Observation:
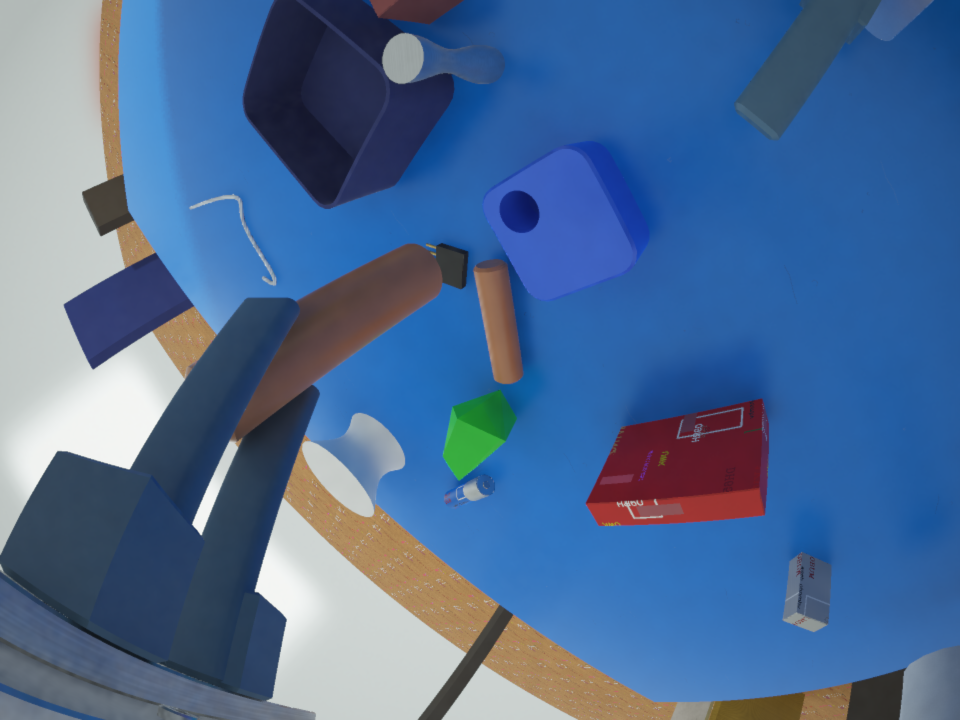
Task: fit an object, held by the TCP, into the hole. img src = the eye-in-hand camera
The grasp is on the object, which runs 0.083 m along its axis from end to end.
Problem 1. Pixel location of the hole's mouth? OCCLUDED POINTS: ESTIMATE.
[519, 212]

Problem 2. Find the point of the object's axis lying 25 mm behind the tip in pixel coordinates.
[369, 300]

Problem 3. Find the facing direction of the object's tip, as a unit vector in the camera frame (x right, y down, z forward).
[0.52, -0.50, 0.69]

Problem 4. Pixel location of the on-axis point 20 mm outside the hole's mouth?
[499, 222]

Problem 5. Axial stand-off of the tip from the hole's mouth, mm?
78.6 mm

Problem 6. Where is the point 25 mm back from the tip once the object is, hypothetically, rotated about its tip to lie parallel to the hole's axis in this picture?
[369, 301]

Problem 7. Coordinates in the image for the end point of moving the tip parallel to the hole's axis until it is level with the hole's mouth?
[523, 214]

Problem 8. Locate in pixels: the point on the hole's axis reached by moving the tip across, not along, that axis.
[415, 266]

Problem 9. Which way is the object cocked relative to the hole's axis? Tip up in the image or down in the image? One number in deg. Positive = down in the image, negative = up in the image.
0

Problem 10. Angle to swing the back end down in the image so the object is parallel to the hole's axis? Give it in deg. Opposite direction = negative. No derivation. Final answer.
0

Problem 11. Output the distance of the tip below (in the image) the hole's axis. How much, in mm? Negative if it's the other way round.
+2.1

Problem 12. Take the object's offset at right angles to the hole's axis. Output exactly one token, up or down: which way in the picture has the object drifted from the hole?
down

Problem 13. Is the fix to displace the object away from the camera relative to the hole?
Yes

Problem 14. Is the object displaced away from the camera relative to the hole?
No
